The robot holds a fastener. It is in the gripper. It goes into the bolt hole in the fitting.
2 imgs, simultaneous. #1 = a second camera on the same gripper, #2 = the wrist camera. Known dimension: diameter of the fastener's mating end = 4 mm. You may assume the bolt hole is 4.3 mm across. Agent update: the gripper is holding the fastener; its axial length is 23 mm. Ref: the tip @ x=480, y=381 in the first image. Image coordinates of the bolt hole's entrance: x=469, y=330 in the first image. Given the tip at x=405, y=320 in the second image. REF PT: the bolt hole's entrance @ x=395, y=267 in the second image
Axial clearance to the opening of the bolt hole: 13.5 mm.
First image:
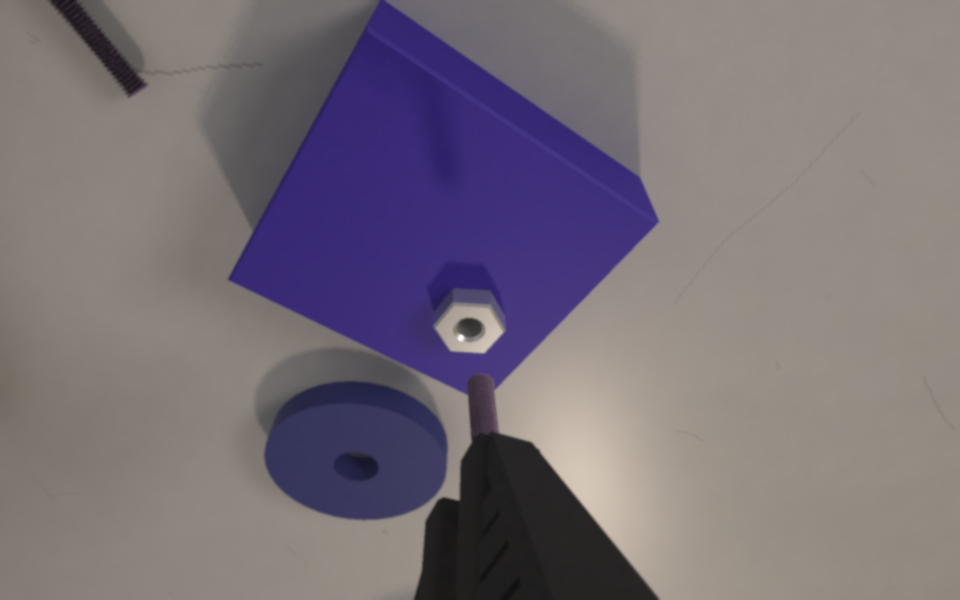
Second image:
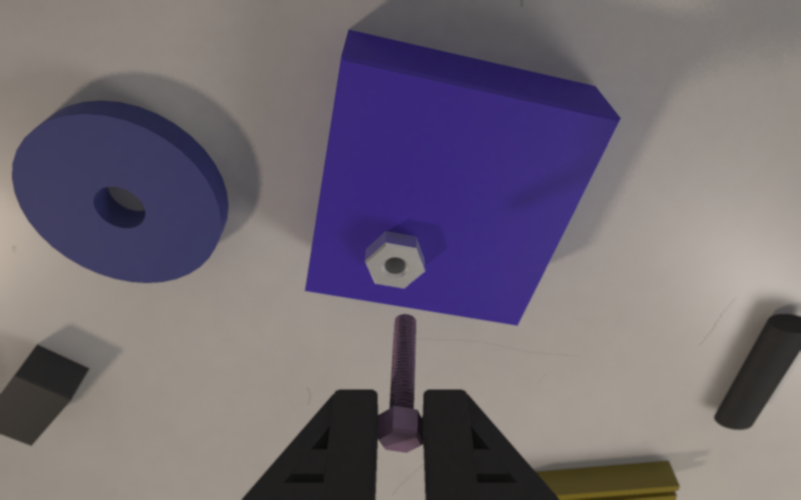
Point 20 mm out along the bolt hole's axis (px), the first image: x=467, y=421
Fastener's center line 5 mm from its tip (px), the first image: x=482, y=408
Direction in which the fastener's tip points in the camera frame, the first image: [-0.07, -0.66, 0.75]
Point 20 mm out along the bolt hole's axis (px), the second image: x=394, y=343
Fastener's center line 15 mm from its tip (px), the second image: x=402, y=394
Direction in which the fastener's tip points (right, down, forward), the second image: [0.04, -0.67, 0.74]
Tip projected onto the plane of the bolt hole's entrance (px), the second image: x=404, y=272
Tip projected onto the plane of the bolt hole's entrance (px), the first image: x=480, y=323

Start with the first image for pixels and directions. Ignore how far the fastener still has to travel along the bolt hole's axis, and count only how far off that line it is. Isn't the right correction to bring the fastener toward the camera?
No

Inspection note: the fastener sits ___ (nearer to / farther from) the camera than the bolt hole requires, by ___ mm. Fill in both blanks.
Nearer to, 1.4 mm

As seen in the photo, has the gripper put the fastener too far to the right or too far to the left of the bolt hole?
It has put it too far to the right.

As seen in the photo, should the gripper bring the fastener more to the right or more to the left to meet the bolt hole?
It should bring it more to the left.

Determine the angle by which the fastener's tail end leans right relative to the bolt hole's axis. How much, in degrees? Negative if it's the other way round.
4

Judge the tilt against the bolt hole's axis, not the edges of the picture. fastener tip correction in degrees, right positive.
4

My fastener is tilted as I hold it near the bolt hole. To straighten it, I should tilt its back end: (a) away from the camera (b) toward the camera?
b
